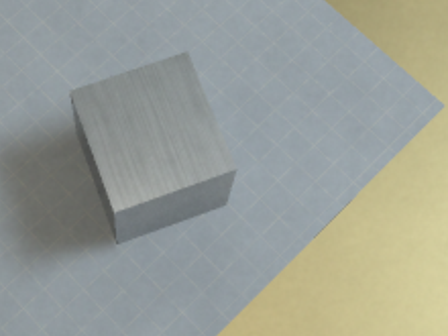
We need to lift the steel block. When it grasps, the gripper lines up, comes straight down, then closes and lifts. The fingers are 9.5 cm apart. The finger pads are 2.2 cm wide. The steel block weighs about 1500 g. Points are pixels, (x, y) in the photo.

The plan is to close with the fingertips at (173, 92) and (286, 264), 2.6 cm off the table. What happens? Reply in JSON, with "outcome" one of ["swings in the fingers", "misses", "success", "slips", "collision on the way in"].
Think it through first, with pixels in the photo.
Way in: a finger hits the steel block at (190, 58).
Answer: {"outcome": "collision on the way in"}
